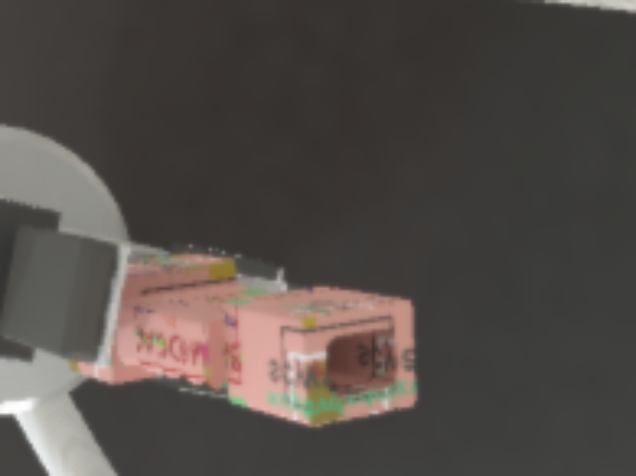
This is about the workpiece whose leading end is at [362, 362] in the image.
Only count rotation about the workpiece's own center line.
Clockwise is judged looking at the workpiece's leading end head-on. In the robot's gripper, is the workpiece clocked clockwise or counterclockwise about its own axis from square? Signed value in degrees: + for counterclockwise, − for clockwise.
18
